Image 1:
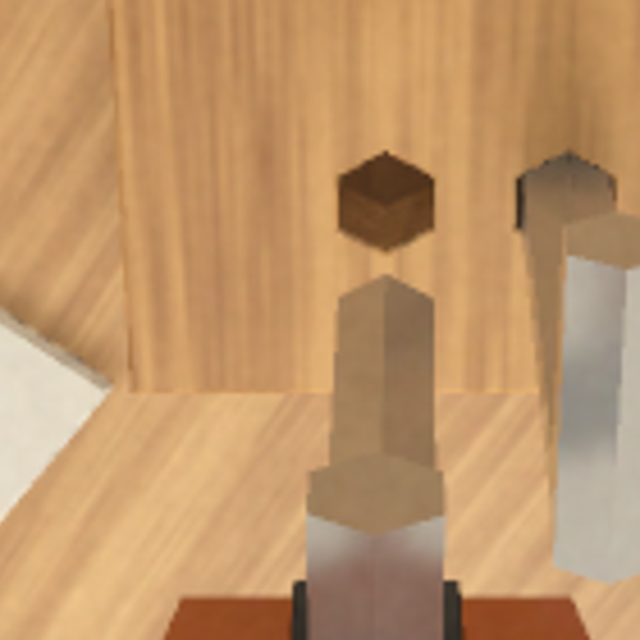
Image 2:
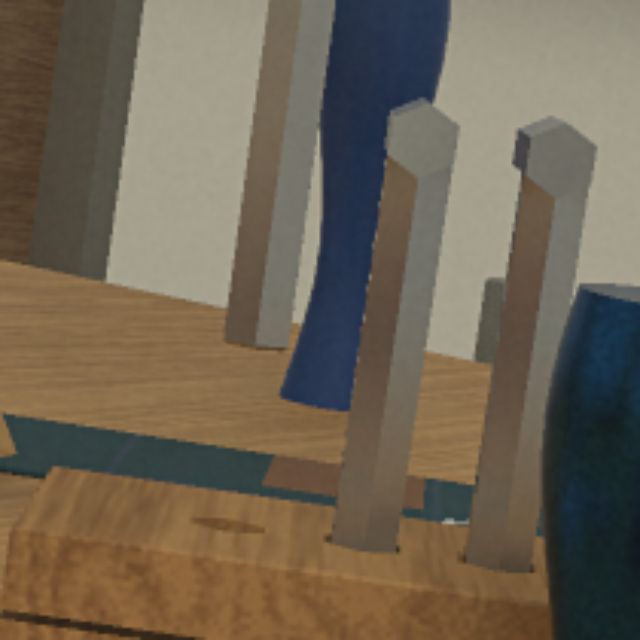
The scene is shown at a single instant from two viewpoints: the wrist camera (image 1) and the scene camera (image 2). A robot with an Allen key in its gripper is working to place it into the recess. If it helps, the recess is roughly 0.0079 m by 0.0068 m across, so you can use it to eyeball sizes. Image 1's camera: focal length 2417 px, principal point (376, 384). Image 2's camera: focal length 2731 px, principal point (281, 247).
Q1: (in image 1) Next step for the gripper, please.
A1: It's lined up and straight, so guide it straight in.
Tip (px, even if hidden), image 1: (385, 318)
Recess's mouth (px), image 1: (385, 203)
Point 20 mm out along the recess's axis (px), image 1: (384, 341)
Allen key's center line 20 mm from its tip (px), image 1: (382, 484)
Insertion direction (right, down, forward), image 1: [0.01, -0.50, 0.87]
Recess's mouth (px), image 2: (229, 524)
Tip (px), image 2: (255, 345)
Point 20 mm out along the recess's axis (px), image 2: (259, 313)
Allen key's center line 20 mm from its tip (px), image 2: (284, 132)
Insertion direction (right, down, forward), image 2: [-0.14, 0.99, 0.08]
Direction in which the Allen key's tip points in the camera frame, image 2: [-0.14, 0.99, 0.08]
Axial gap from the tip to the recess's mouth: 17 mm
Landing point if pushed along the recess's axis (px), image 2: (229, 524)
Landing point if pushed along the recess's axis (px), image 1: (386, 203)
